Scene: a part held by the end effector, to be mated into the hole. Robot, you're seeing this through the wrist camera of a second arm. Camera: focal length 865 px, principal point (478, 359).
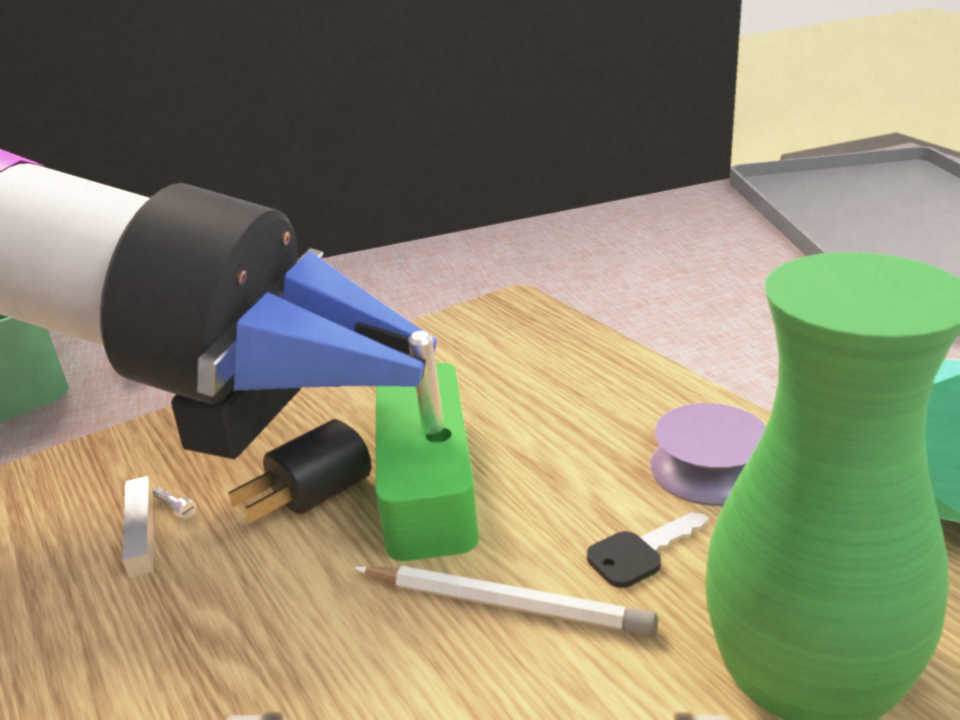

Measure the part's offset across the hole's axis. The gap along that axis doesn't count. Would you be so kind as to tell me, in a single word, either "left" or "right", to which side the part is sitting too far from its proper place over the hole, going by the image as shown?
left
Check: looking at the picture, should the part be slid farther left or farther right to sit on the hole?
Farther right
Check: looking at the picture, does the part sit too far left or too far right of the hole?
Too far left
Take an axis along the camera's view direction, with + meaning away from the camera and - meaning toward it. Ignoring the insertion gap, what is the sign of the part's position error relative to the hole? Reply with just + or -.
+
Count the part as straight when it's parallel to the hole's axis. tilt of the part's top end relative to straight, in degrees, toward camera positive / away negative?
+3°
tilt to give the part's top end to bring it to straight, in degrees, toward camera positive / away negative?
-3°
